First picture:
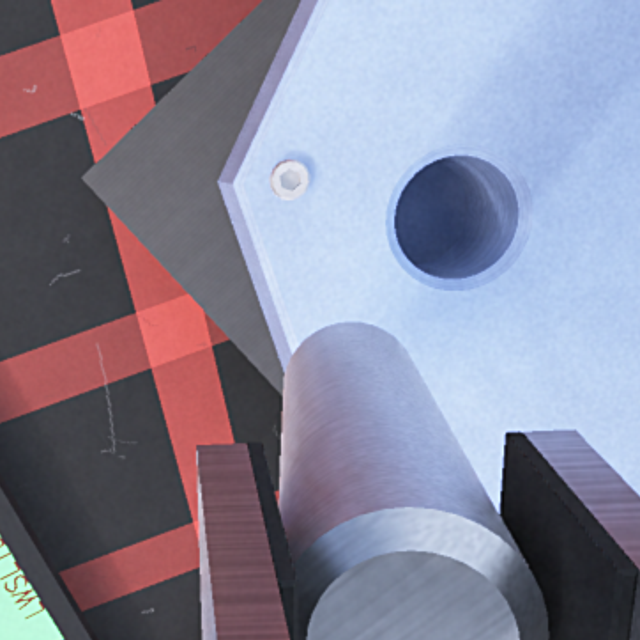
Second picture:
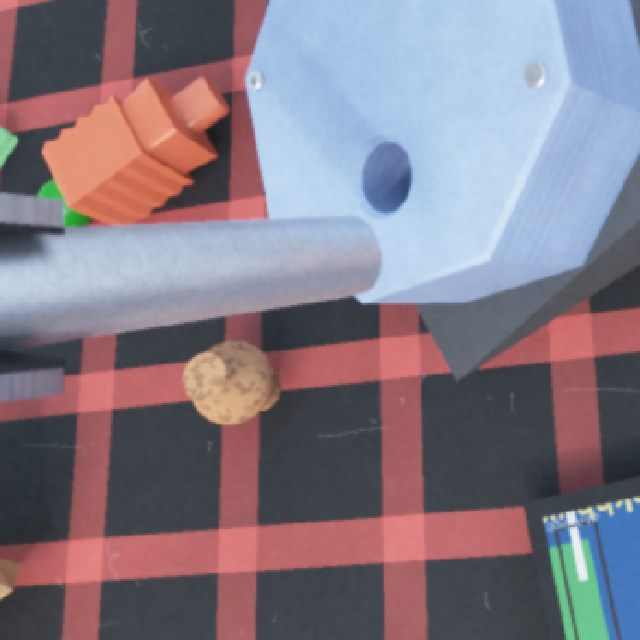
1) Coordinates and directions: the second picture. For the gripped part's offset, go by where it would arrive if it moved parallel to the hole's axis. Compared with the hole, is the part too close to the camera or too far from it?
Too close

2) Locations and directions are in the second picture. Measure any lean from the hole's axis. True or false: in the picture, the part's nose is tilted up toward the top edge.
True

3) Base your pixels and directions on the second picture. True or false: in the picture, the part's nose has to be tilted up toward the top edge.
False

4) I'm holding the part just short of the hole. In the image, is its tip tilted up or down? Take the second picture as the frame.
Up

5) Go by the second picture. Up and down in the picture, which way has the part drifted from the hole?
Down

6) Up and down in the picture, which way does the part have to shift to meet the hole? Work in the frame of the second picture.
Up

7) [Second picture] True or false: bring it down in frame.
False
